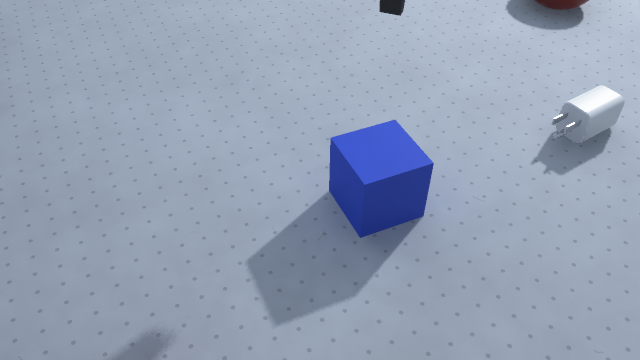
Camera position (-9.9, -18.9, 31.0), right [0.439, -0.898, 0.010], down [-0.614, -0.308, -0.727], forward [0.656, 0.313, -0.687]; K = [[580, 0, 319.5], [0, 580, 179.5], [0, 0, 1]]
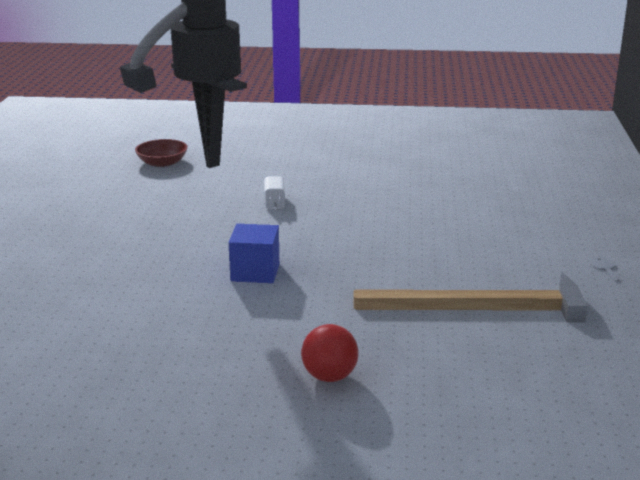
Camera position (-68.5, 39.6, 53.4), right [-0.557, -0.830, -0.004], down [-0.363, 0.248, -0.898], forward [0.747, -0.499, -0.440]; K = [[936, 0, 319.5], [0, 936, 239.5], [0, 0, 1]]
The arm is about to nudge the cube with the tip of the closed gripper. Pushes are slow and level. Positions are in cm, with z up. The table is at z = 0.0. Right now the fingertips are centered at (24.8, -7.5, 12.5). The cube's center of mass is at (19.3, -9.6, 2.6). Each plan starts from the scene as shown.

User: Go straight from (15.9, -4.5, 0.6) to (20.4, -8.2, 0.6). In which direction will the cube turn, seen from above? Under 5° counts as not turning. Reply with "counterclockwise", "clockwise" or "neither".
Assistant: clockwise

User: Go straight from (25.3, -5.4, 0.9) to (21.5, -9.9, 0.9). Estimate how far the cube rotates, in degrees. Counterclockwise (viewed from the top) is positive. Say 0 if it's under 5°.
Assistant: -29

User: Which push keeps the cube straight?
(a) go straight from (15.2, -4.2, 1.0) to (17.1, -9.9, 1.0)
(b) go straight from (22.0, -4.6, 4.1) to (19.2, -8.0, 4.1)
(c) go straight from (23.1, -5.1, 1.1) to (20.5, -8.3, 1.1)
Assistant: (c)
